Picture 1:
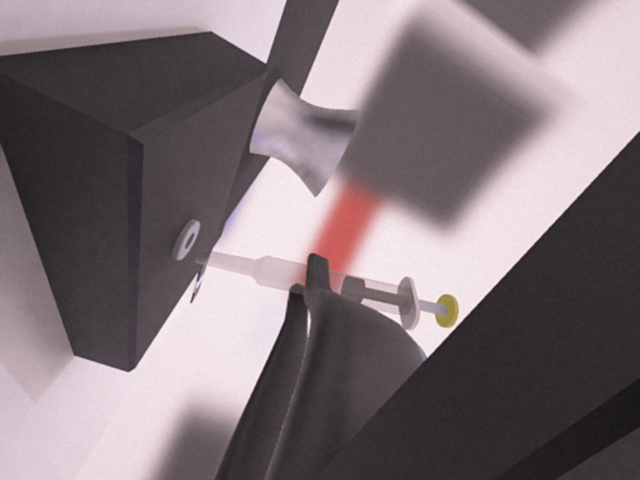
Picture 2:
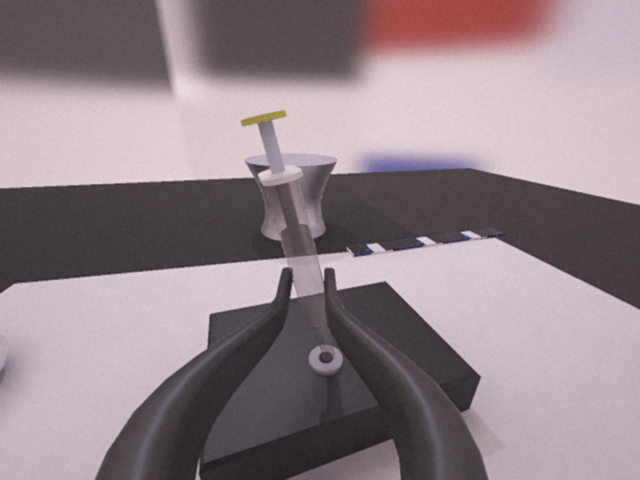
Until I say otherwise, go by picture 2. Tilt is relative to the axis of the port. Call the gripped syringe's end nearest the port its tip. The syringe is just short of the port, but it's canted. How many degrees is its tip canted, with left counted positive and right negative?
-13°
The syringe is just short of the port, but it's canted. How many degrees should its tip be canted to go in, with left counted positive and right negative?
+13°
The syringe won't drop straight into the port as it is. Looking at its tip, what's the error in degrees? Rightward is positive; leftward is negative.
+13°
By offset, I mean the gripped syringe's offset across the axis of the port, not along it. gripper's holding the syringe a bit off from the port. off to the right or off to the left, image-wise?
to the right
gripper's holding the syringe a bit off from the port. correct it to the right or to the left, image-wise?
to the left
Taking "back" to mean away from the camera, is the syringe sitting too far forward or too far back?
too far forward
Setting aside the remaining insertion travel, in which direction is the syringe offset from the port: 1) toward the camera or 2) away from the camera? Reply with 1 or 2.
1
